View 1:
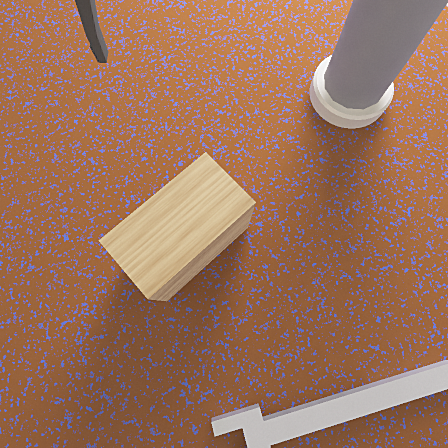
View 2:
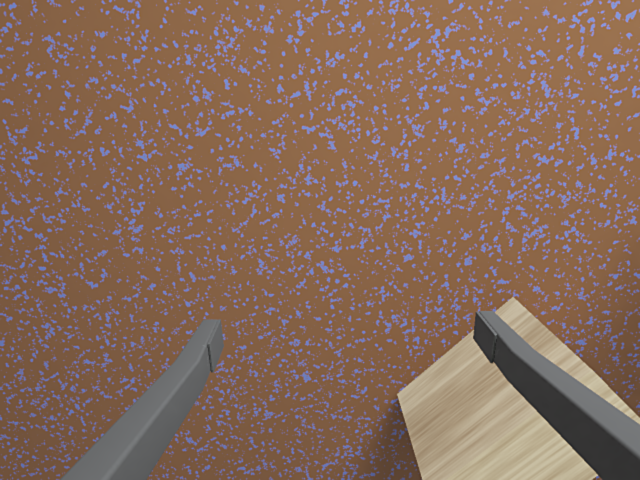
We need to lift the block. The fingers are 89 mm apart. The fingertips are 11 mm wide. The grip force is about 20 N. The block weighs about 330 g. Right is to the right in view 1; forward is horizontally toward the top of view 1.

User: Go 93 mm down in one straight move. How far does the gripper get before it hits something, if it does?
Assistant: All the way
